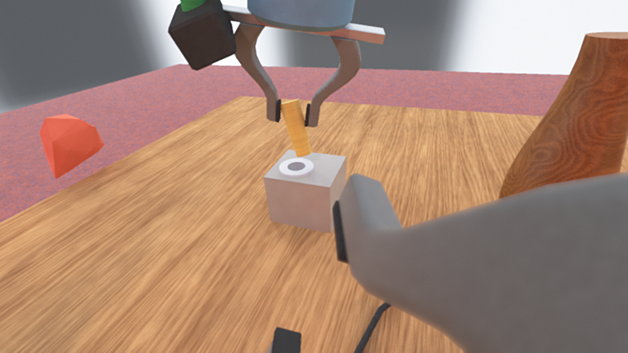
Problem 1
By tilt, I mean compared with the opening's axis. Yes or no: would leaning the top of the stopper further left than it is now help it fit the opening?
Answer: no
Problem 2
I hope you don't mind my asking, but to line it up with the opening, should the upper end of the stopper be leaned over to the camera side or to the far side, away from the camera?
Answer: Camera side
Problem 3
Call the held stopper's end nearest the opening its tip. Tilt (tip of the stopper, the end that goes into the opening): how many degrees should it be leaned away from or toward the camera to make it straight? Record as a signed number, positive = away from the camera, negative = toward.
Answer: 13.2°
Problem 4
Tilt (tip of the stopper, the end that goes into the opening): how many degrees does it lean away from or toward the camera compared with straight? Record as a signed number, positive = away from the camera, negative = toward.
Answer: -13.2°
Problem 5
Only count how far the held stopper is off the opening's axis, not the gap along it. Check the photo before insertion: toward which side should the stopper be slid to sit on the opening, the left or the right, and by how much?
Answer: The left, 7.1 mm
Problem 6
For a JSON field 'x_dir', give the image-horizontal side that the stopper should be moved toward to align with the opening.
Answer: left
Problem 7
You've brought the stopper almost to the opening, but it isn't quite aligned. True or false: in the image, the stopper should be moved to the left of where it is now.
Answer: True
